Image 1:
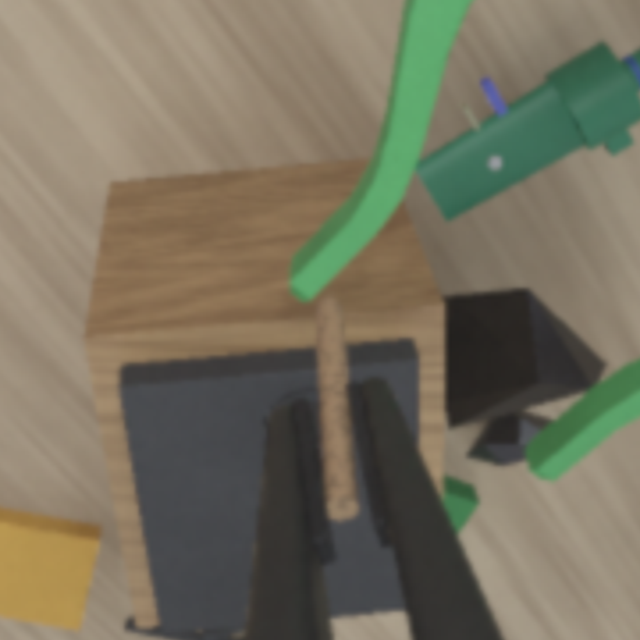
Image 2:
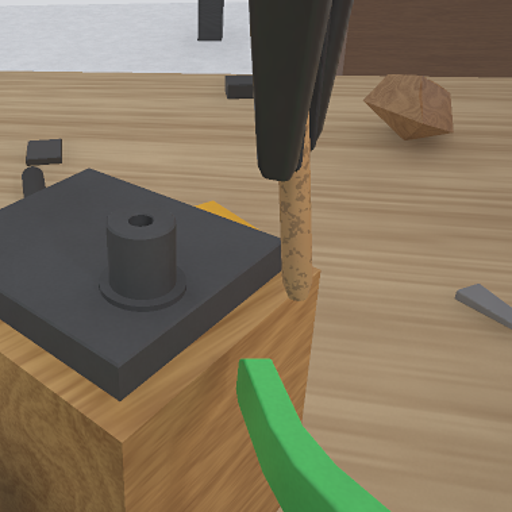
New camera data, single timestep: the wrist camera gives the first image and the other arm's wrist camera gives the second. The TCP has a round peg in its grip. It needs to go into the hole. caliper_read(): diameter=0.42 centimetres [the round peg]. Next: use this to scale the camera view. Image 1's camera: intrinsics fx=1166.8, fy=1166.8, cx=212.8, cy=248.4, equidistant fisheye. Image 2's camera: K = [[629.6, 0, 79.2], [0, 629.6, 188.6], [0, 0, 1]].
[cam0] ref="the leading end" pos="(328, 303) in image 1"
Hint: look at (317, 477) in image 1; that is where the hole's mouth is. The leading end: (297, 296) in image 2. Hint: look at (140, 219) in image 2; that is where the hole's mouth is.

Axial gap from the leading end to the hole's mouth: 0.4 mm
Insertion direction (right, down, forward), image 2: [0.07, 0.89, 0.44]
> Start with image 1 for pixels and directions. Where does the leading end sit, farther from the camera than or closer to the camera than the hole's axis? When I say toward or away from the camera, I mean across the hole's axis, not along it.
Closer
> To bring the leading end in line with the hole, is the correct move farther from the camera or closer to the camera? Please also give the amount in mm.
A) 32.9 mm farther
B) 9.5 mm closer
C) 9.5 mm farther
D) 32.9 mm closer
A
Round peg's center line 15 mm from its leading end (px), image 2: (294, 200)
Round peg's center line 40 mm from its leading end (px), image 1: (340, 498)
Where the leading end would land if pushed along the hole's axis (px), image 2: (297, 298)
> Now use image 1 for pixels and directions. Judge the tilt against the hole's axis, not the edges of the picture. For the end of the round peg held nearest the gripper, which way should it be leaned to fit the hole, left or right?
right
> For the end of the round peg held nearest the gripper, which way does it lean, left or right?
left
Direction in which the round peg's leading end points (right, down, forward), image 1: [0.04, -0.58, 0.81]
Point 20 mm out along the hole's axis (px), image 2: (138, 118)
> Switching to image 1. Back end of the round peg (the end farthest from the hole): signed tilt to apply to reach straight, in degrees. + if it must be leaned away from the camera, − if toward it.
-9°
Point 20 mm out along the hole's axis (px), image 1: (329, 556)
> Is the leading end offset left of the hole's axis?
No
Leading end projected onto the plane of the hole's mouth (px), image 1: (328, 302)
